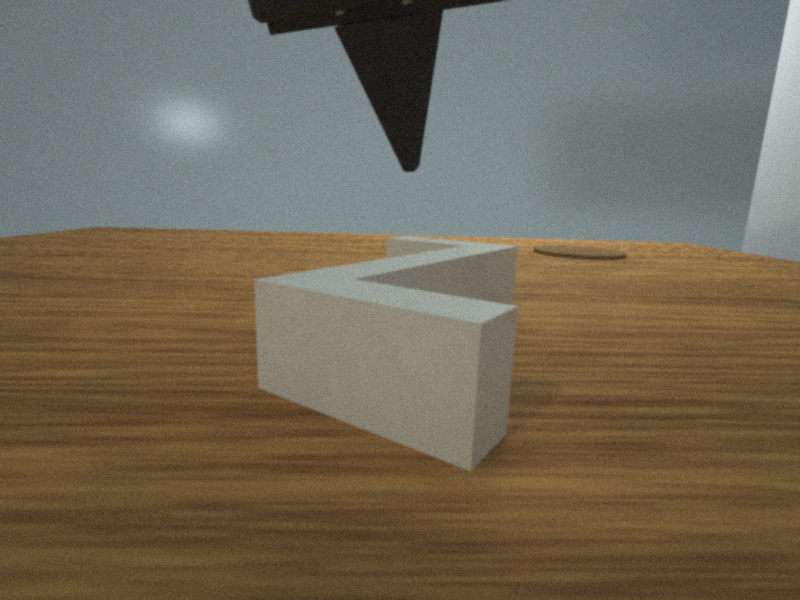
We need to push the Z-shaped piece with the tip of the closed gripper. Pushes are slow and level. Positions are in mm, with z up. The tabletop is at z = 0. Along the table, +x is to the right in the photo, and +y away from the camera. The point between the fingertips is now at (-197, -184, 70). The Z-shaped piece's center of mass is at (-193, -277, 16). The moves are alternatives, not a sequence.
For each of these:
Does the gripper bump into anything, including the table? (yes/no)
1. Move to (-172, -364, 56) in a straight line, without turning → no
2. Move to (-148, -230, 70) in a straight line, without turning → no
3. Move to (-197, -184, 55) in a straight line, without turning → no
